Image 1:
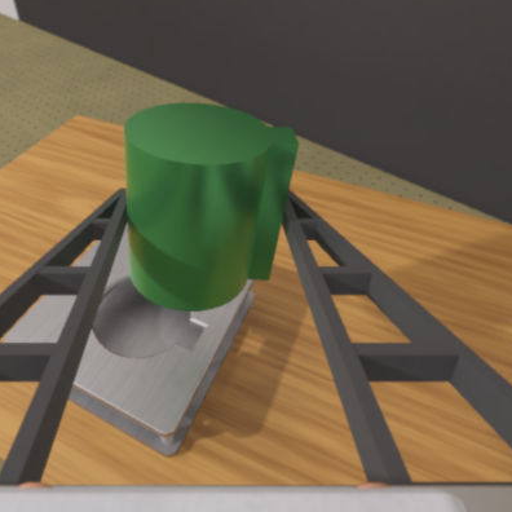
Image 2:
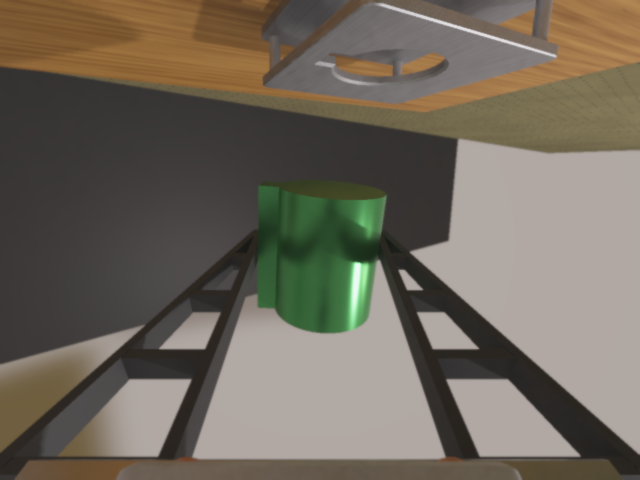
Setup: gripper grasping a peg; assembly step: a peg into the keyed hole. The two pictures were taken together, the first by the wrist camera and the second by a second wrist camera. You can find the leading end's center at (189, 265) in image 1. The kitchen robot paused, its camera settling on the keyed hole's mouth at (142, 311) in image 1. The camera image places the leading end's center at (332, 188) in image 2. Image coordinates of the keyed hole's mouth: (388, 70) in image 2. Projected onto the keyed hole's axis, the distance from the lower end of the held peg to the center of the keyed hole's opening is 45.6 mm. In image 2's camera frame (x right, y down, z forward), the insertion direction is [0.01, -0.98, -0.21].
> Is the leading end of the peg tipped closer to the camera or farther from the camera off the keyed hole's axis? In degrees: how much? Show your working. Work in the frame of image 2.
Leading end at (332, 188)
50 mm back along its center line: (322, 303)
If it were straight, that would be at (330, 309)
The difference has a component of 5.4 px farther from the camera
At about 0.97 px/mm, that's 5.4 / 0.97 = 5.6 mm
Its back end leans asin(5.6 / 50) = 6° that way, so its leading end points closer to the camera
Final answer: closer, 6°

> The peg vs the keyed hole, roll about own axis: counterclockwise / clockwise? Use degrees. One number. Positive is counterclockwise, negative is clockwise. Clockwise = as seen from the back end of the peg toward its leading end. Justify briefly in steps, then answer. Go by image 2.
Across its leading end, its midline runs from (269, 184) to (394, 193)
Matched to the keyed hole, that would run from (272, 189) to (382, 188)
So it's rolled about 27° counterclockwise
Final answer: 27

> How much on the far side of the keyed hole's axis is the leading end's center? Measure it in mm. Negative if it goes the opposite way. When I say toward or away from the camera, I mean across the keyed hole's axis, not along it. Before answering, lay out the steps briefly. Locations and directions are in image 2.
Image 2: leading end at (332, 188), keyed hole at (388, 70)
Image 1: leading end at (189, 265), keyed hole at (142, 311)
Let g be the gap along the axis, d the offset away from image 2's camera, and s the offset to the right in image 2
s ≈ -20.2 mm
In image 2 it looks 39.3 mm out along the axis: 0.96 g + 0.27 d + 0.02 s = 39.3
In image 1 it looks 12.1 mm out along the axis: 0.58 g + 0.81 d + 0.09 s = 12.1
Solving: g = 45.7 mm, d = -15.6 mm
Final answer: -15.6
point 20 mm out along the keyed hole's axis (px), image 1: (138, 282)
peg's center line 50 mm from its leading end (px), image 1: (198, 132)
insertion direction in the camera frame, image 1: [-0.01, 0.76, 0.65]
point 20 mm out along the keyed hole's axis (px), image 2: (385, 123)
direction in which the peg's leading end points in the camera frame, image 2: [0.07, -0.94, -0.32]
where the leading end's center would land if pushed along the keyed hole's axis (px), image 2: (334, 58)
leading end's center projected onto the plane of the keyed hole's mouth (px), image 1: (191, 337)

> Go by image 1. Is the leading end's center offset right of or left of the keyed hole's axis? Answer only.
right

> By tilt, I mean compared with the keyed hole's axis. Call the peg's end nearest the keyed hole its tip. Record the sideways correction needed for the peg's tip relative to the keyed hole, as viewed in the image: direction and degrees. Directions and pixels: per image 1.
Right, 5°

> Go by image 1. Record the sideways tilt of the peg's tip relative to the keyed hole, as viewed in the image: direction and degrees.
Left, 5°
